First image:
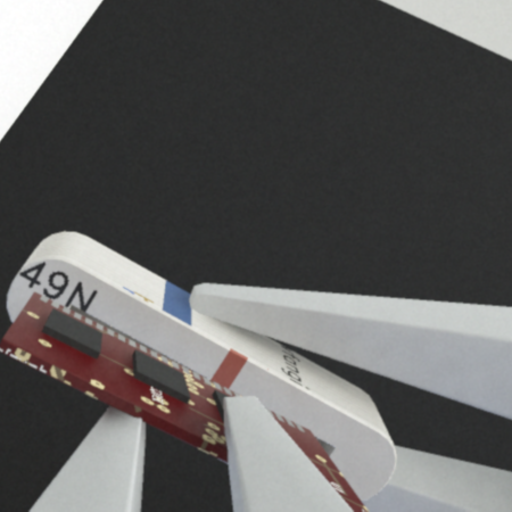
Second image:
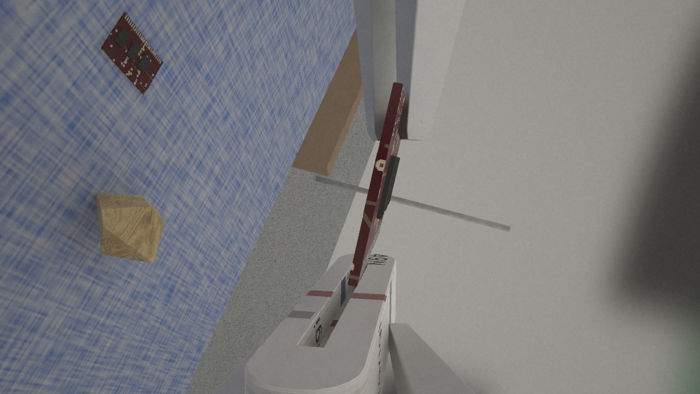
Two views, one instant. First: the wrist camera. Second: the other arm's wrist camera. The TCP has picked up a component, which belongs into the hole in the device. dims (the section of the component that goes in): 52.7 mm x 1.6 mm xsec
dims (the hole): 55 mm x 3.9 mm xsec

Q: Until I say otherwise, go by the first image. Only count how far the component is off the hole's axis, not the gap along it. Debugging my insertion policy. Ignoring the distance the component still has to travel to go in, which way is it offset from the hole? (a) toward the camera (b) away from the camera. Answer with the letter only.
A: a
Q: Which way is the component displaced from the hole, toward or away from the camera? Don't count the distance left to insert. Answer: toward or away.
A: toward
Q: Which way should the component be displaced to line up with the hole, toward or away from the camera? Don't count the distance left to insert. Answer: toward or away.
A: away
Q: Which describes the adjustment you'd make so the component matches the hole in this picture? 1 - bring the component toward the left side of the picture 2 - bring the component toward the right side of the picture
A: 2
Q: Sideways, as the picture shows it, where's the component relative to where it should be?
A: Too far left
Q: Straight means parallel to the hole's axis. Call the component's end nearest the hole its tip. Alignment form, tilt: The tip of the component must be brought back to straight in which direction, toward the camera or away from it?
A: The tip must be brought back 11° toward the camera.
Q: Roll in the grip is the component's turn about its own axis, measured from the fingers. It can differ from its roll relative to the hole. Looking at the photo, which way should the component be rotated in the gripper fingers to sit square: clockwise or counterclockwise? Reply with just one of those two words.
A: counterclockwise
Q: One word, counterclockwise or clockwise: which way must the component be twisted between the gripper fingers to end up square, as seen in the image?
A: counterclockwise
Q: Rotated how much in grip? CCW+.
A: -30°
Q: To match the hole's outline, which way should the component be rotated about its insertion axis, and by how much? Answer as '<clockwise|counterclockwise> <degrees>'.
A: clockwise 2
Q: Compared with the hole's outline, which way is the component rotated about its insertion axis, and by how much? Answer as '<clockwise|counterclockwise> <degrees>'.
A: counterclockwise 2
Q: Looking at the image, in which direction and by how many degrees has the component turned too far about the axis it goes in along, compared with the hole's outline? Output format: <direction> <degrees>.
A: counterclockwise 2
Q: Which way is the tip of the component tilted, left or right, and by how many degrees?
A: Left, 6 degrees
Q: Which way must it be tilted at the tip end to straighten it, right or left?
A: right
